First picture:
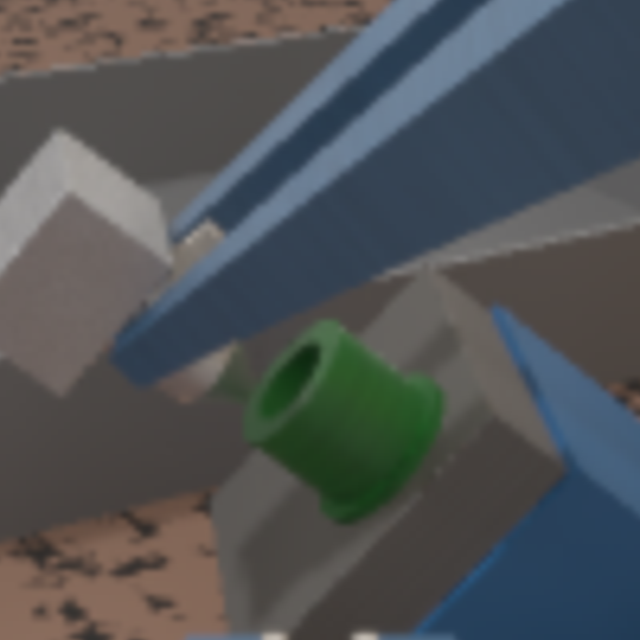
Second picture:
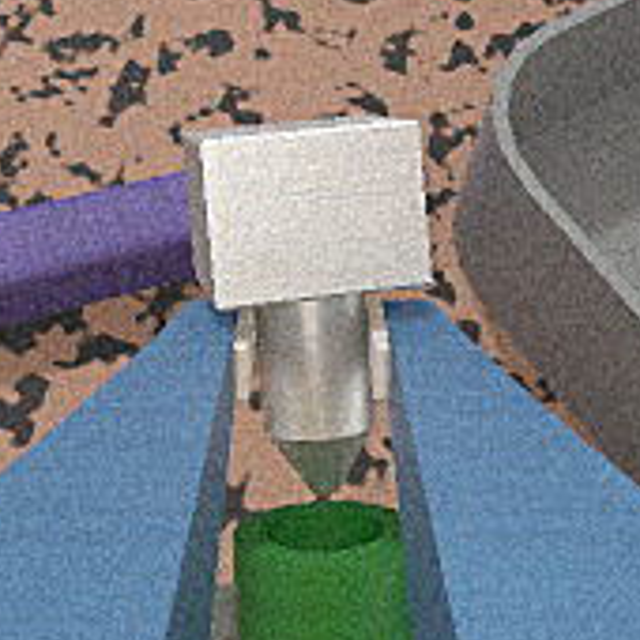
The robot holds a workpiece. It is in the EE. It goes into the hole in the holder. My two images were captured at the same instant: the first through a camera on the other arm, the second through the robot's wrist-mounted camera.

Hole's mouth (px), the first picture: (289, 380)
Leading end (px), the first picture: (249, 394)
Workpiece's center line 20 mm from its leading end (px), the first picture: (141, 317)
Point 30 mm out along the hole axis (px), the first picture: (128, 258)
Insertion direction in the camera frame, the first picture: [0.75, 0.57, 0.35]
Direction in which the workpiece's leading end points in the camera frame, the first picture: [0.75, 0.54, 0.39]
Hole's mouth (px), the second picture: (325, 530)
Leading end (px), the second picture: (326, 490)
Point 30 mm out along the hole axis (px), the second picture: (314, 271)
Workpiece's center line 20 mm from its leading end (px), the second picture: (311, 325)
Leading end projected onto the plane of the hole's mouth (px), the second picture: (327, 513)
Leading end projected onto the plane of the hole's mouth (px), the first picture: (263, 404)
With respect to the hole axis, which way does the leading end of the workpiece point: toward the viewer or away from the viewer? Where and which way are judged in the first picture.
Away
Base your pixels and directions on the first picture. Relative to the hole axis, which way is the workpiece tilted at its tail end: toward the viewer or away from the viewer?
Toward
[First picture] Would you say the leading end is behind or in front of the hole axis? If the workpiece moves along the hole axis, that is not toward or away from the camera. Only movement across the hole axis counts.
Behind
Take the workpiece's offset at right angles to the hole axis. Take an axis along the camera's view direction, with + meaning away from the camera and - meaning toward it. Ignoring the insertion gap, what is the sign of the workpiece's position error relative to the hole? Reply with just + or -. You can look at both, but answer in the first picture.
+
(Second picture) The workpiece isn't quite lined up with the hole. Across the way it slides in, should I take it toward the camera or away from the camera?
toward
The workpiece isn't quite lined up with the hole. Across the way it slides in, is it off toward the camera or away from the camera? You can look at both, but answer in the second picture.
away
